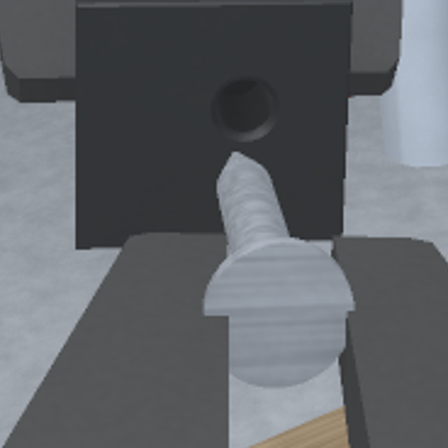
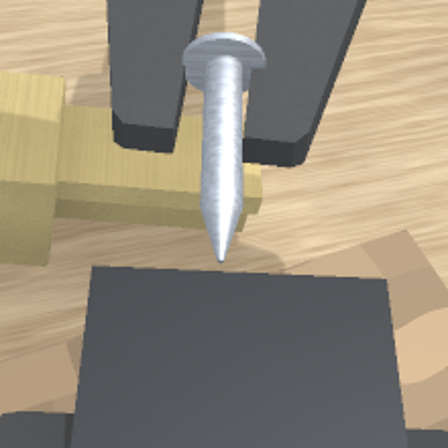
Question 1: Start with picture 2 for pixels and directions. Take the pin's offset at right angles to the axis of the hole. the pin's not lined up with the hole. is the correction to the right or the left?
to the left
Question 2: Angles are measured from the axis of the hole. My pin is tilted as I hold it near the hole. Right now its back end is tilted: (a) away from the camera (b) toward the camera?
b
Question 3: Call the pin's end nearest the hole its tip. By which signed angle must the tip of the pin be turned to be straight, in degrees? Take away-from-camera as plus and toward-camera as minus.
-4°
